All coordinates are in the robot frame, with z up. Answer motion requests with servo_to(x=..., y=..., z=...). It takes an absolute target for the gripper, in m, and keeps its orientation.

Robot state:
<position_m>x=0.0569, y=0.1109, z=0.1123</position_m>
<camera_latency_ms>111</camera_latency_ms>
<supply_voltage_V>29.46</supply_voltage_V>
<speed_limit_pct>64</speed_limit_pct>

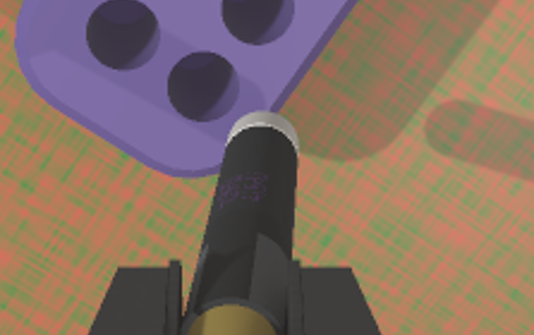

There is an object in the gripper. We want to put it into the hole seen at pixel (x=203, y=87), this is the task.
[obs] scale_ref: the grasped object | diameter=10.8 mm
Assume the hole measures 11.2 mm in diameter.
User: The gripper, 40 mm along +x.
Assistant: servo_to(x=0.0969, y=0.1109, z=0.1123)
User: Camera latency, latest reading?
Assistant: 111 ms
